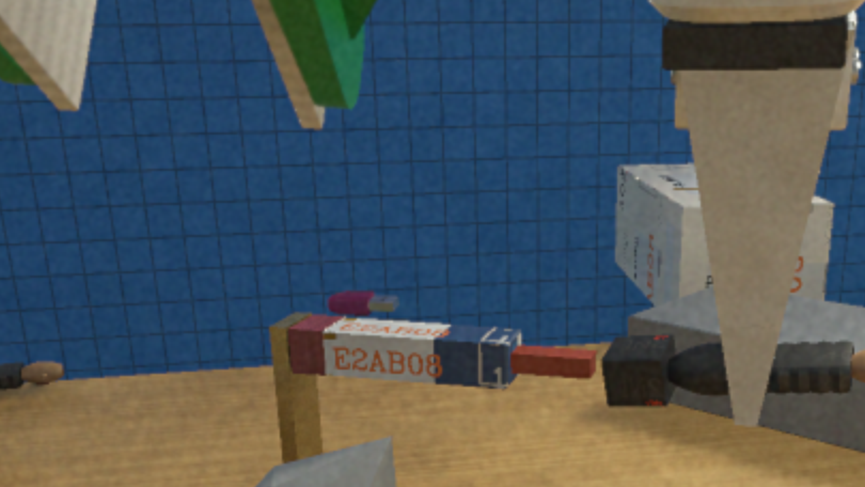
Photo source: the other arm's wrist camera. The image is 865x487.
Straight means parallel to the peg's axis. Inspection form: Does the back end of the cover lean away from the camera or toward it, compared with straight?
The back end leans 7° toward the camera.
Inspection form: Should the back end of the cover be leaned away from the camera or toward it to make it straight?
The back end should be leaned 7° away from the camera.
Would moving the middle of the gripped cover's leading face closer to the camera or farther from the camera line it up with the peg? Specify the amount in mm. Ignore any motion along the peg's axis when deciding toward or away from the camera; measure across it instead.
Can't tell exactly from this view: somewhere between 5.0 mm closer and 8.0 mm farther. A closer look or another angle would help.
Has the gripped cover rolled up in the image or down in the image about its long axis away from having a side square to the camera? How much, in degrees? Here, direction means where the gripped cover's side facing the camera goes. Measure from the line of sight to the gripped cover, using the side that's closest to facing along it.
25° down
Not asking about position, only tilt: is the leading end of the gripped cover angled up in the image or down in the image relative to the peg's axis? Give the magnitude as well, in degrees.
5° down
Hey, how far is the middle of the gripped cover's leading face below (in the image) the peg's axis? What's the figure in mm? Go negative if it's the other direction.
1.2
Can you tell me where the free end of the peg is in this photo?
[593, 364]
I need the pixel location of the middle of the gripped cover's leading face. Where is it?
[611, 371]
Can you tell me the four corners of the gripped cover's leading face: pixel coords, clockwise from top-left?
[615, 335], [622, 381], [607, 408], [600, 360]
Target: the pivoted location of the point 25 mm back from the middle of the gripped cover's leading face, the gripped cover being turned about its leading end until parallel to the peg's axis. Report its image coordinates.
[719, 379]
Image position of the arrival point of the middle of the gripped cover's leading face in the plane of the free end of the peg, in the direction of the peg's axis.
[593, 369]
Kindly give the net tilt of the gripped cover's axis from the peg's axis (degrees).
9
